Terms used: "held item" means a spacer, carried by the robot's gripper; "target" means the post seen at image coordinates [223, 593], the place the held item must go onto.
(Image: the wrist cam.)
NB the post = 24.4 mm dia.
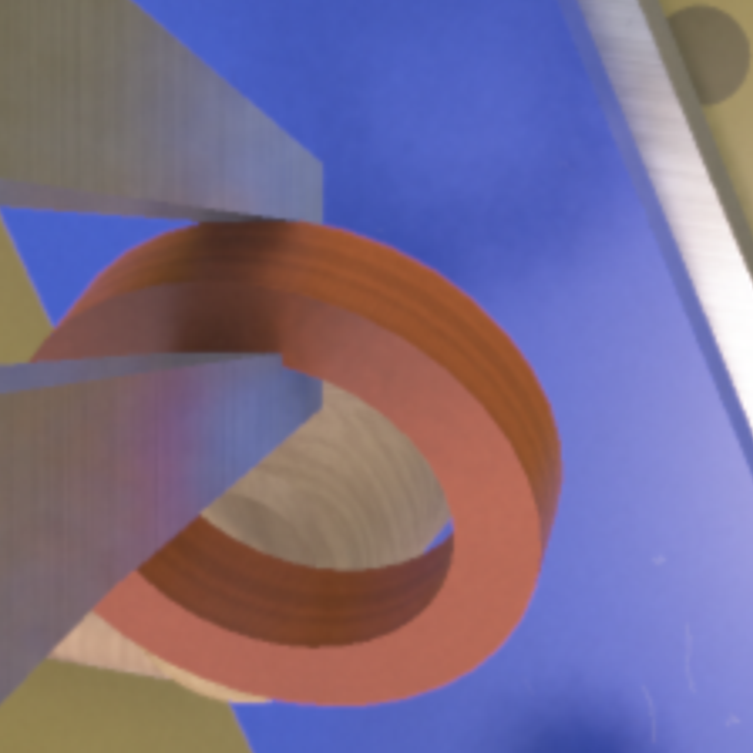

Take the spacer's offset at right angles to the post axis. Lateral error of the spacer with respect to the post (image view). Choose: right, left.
Right
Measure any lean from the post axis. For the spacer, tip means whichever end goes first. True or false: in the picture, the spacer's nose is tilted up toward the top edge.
True
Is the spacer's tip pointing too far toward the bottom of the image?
No
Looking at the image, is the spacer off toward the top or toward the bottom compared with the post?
It's off toward the top of the image.
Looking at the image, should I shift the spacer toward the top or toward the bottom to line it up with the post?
Shift it toward the bottom of the image.
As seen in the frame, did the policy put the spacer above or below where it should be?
Above
